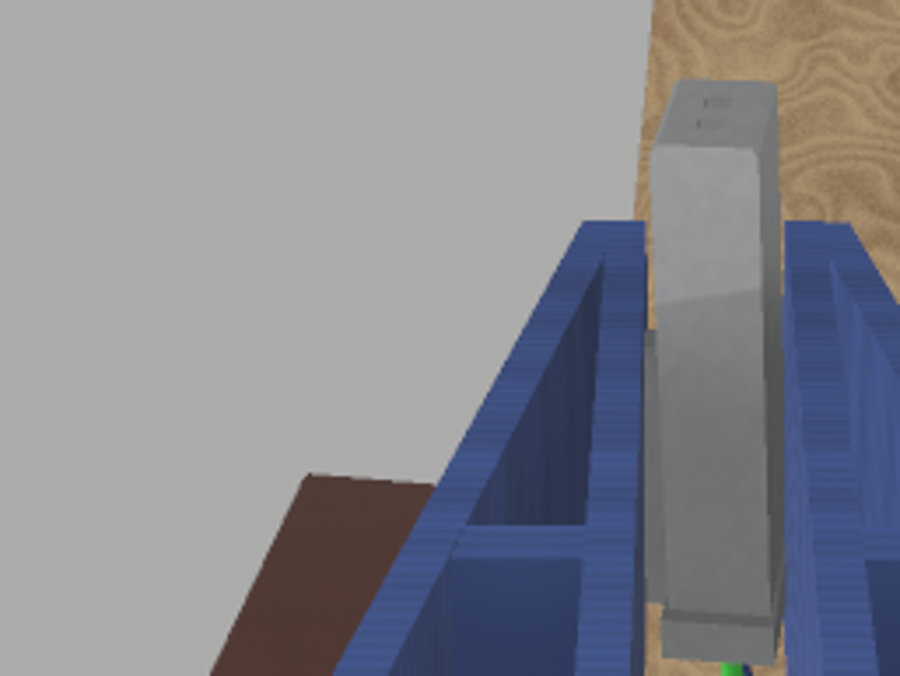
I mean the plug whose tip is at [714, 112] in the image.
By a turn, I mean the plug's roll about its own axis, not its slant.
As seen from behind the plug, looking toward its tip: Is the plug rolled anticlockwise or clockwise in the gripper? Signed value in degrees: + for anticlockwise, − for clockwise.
8
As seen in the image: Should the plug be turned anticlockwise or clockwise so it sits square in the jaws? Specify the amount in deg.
anticlockwise, 8°
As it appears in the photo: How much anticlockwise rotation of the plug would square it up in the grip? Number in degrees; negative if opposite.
8
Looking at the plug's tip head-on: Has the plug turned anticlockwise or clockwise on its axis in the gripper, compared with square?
clockwise
